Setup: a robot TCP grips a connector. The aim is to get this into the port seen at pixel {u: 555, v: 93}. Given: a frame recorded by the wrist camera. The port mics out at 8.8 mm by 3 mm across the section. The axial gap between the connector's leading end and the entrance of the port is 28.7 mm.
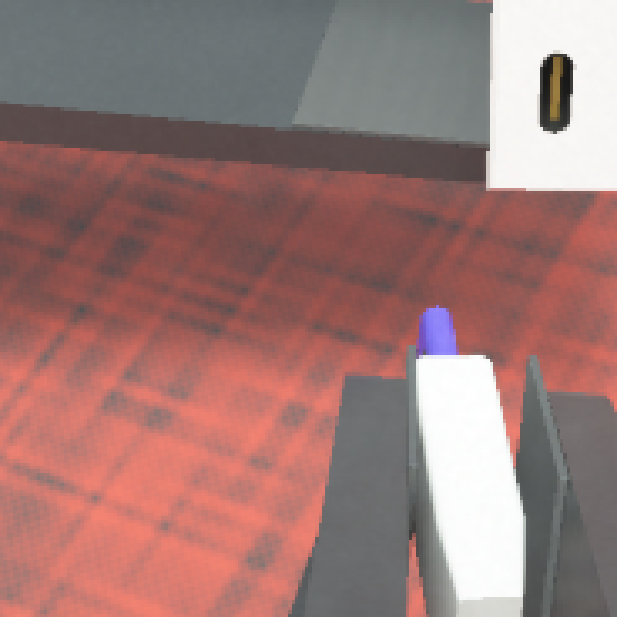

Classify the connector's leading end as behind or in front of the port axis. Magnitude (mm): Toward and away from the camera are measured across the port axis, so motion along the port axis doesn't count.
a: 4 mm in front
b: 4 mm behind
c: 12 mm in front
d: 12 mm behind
b

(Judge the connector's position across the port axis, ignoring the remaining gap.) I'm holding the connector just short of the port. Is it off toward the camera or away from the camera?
It's off away from the camera.

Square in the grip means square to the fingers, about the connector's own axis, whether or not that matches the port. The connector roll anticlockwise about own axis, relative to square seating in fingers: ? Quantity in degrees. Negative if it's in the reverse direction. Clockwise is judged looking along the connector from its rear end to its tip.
0.1

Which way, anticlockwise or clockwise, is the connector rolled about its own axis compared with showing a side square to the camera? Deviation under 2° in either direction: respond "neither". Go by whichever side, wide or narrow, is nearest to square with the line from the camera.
clockwise

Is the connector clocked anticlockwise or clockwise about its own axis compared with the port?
clockwise

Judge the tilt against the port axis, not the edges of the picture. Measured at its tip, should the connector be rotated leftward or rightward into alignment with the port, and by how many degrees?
Rightward, 9.9°

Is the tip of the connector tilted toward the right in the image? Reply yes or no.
no
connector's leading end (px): [432, 343]
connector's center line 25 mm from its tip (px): [476, 579]
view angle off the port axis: 36.3°
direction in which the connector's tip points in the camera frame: [-0.11, -0.76, 0.63]
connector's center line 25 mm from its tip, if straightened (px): [417, 582]
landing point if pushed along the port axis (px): [445, 125]
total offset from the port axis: 11 mm
